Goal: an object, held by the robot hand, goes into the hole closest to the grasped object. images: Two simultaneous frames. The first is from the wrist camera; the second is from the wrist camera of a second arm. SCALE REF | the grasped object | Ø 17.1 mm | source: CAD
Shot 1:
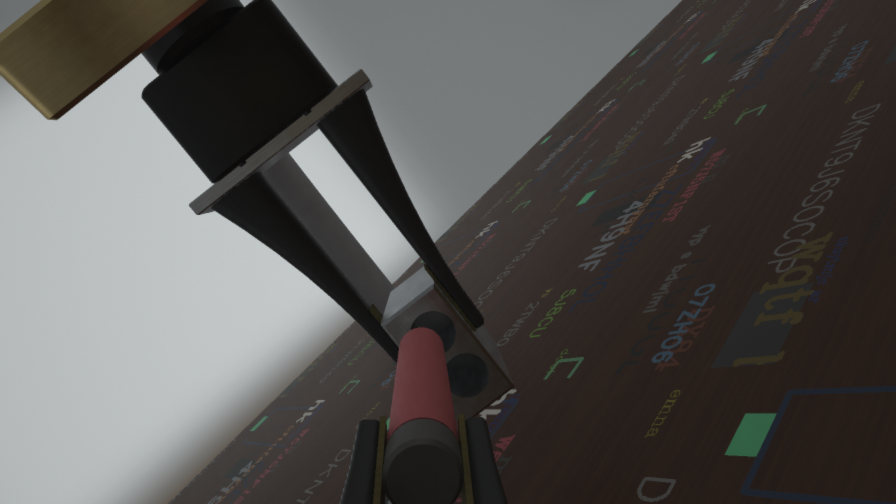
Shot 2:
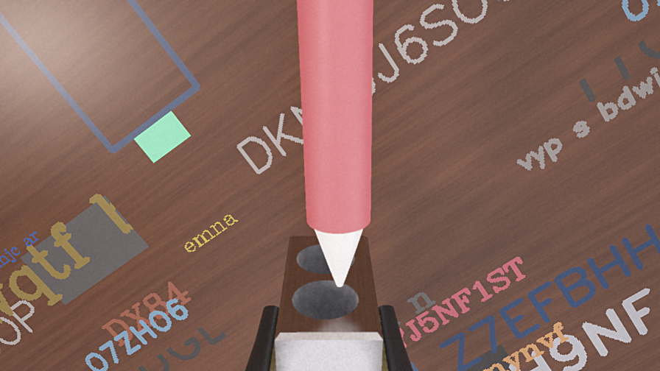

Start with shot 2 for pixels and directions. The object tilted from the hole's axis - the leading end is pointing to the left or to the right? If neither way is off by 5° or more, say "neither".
neither

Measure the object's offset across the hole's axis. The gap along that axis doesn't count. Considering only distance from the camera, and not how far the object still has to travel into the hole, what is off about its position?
It is too close to the camera

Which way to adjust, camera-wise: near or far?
Far.

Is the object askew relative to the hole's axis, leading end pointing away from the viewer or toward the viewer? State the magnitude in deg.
1° away

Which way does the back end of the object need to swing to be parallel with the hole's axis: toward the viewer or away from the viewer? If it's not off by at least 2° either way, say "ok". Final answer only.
ok

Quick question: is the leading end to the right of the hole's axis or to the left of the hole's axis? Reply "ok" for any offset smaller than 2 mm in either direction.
right

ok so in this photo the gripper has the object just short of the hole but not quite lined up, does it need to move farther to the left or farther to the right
farther to the left
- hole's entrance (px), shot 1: (433, 333)
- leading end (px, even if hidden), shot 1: (421, 338)
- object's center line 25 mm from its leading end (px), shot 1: (421, 351)
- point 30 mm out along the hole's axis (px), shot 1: (433, 350)
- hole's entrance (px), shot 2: (325, 298)
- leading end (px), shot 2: (339, 285)
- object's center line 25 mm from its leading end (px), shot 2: (338, 205)
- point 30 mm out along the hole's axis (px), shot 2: (324, 206)
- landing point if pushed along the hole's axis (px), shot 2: (339, 304)
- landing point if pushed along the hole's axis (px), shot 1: (421, 334)
